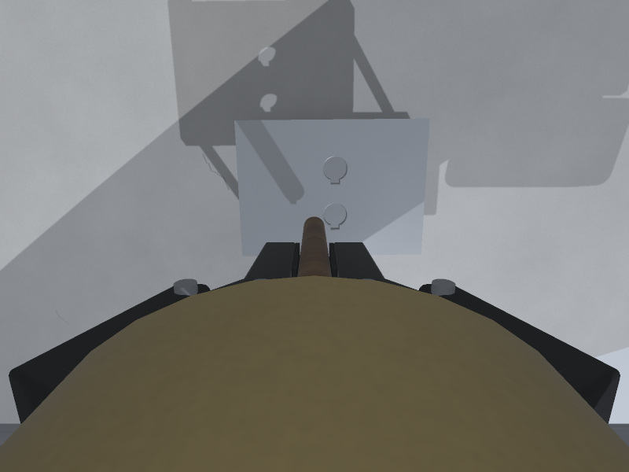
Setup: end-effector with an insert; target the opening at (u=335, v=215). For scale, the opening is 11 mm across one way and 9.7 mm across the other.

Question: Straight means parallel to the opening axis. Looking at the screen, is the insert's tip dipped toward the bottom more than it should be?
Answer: Yes

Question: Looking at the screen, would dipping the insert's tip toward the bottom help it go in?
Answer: No

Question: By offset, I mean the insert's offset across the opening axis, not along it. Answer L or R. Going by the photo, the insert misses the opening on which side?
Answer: L

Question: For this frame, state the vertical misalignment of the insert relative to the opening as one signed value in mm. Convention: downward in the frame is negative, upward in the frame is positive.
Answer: -3 mm

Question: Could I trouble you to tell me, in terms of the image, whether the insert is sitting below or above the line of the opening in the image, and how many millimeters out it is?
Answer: Below, 3 mm
